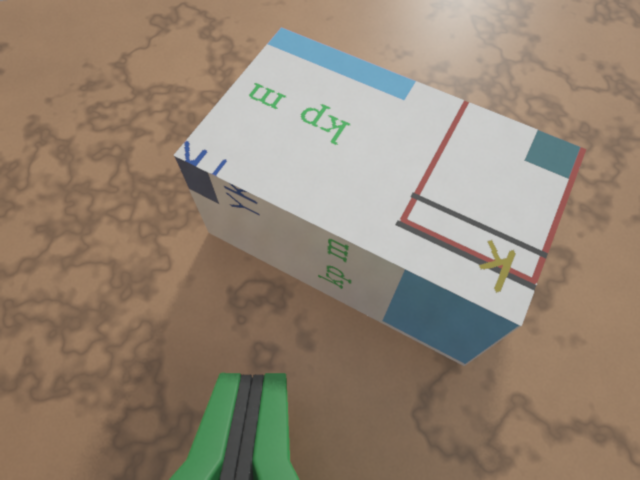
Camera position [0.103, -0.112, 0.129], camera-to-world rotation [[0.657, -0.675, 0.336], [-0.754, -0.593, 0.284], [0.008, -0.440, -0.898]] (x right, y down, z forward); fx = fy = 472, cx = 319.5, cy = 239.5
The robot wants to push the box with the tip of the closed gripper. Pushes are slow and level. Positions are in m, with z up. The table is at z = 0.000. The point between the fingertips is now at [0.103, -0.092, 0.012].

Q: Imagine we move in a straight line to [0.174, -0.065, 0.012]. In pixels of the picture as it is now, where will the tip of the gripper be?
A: [357, 159]

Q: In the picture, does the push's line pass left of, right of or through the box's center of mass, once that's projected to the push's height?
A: Left of it

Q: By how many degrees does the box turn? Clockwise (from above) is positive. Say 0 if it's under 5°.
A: 28
